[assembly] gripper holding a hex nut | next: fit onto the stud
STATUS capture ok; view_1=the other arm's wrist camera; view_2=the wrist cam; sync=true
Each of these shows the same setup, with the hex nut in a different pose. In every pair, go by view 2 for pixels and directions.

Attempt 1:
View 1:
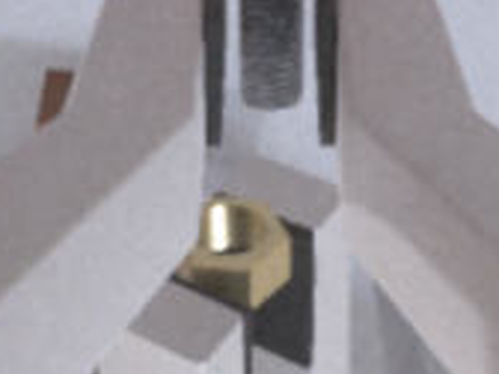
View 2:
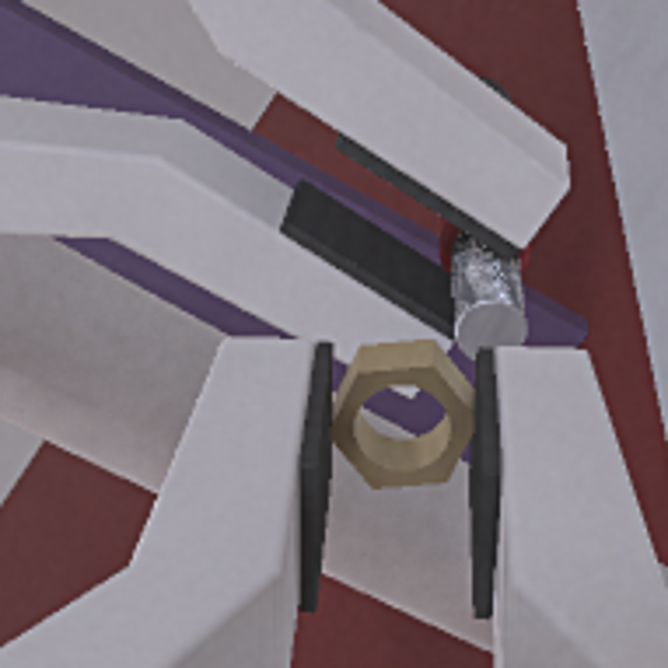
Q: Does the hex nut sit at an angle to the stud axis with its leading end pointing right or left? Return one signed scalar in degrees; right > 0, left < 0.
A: 0
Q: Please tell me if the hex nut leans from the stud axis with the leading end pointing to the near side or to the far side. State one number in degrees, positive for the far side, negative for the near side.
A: 1
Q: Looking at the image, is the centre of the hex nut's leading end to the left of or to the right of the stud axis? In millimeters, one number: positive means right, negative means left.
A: -7
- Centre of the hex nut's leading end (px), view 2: [403, 398]
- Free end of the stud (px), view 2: [490, 333]

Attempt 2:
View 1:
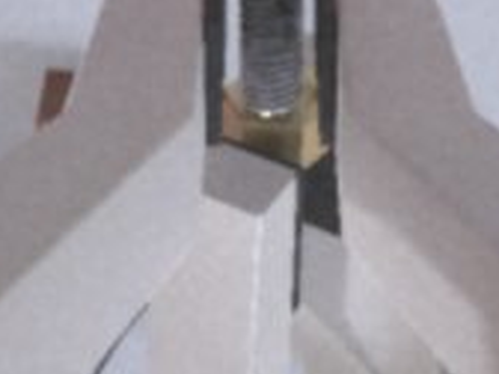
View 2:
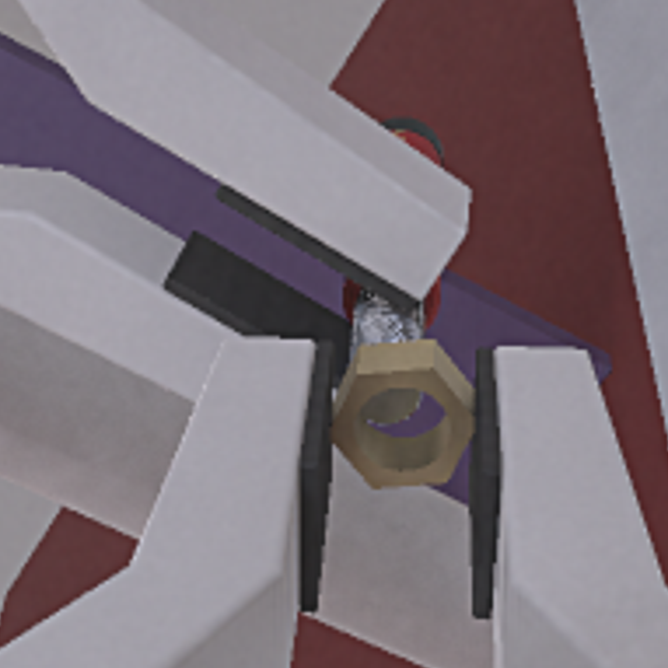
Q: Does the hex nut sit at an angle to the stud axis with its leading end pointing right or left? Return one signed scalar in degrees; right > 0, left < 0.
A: 0
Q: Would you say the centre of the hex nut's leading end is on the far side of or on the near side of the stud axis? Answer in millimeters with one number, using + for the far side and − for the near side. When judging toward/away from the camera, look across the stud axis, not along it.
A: 0
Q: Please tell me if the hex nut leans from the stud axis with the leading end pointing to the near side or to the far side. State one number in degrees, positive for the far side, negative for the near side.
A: -2
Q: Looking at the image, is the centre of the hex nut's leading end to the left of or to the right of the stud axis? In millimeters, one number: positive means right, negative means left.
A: 2
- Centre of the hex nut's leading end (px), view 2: [403, 397]
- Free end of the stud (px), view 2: [384, 391]

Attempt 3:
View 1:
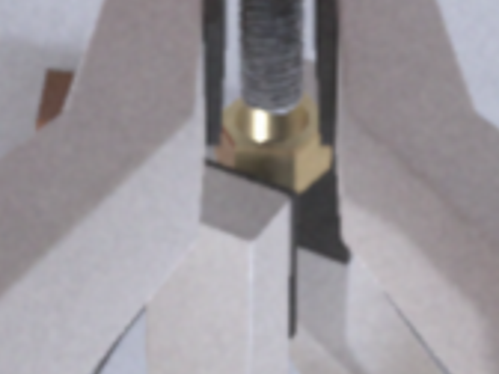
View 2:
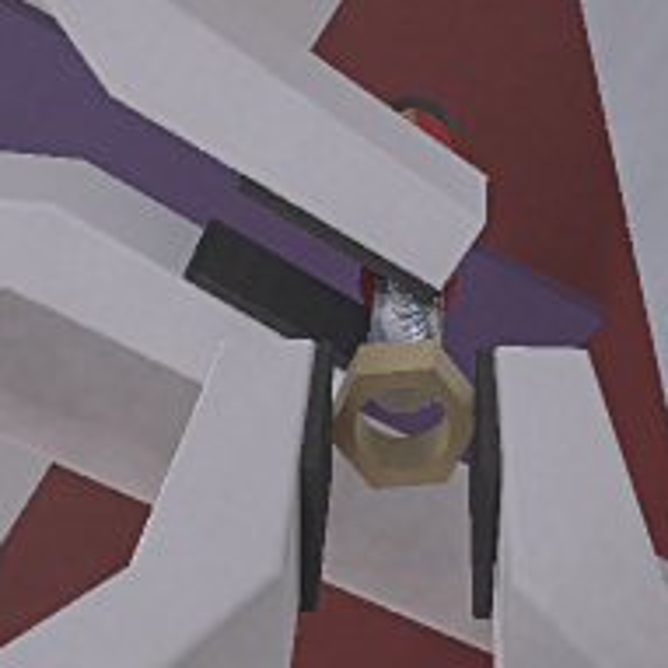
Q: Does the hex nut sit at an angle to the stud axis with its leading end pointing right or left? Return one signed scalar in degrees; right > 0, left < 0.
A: 0
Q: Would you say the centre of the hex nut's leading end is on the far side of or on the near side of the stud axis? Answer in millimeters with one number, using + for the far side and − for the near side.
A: 0
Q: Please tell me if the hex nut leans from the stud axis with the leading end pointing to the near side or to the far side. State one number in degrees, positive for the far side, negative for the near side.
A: 0
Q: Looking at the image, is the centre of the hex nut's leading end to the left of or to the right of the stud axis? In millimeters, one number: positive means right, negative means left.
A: 0
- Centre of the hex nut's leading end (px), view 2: [403, 397]
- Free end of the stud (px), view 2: [404, 381]
